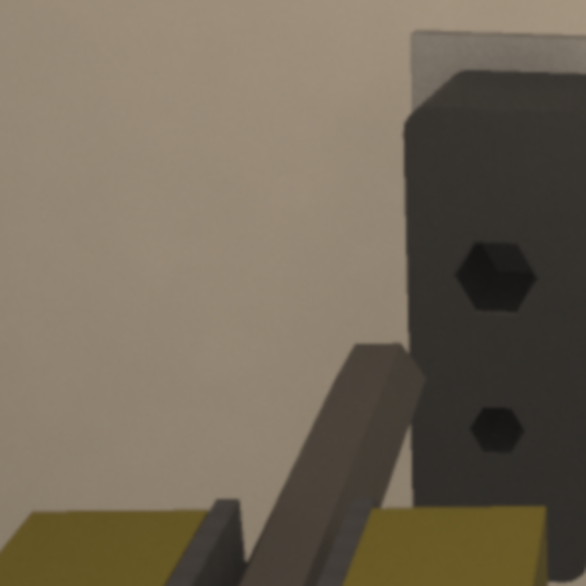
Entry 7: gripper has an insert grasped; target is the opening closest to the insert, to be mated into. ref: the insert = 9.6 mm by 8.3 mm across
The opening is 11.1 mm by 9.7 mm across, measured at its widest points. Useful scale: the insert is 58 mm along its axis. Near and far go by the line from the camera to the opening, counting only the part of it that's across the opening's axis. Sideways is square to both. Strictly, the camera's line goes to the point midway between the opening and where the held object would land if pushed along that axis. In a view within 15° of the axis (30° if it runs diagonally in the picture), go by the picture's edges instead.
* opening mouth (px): (495, 278)
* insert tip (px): (380, 378)
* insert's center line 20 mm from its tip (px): (335, 488)
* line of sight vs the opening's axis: 24°
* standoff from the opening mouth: 37.1 mm
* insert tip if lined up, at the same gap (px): (424, 406)
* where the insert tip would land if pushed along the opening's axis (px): (460, 256)
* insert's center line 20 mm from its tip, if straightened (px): (316, 475)
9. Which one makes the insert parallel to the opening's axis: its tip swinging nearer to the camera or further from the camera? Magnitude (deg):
1° further
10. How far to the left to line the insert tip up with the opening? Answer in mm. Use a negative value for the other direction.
-5.6
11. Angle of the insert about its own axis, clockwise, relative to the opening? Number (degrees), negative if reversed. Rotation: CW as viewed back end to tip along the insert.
-1
